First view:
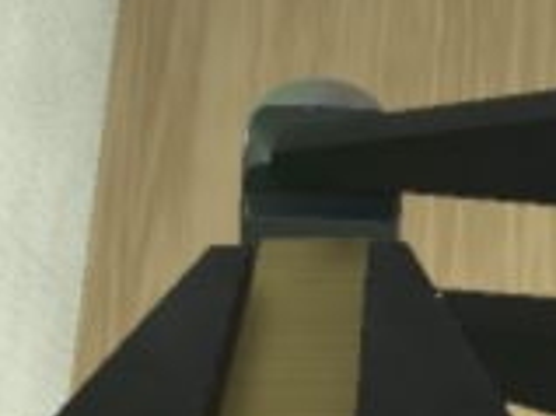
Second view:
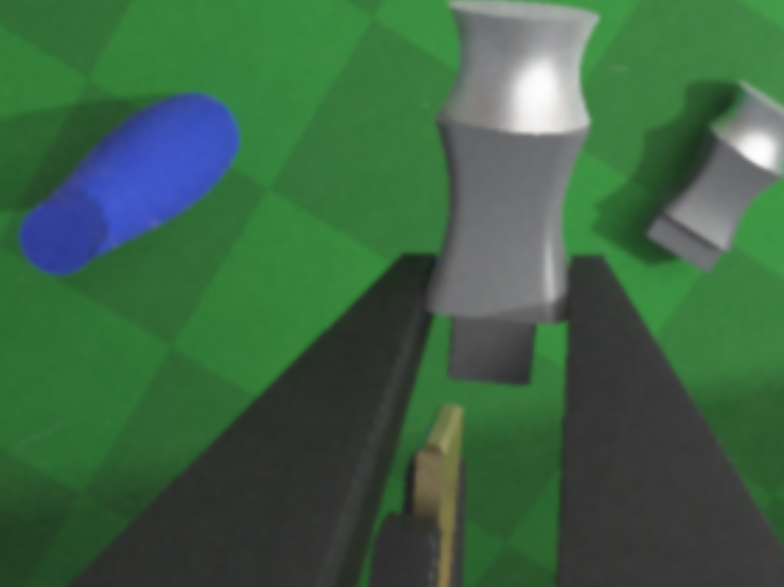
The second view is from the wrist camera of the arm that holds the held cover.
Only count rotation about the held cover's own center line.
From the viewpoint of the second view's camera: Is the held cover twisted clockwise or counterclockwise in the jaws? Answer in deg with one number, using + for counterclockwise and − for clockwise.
0

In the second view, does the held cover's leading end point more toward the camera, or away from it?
Away

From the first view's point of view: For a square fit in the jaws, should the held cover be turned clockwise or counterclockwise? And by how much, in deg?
0°
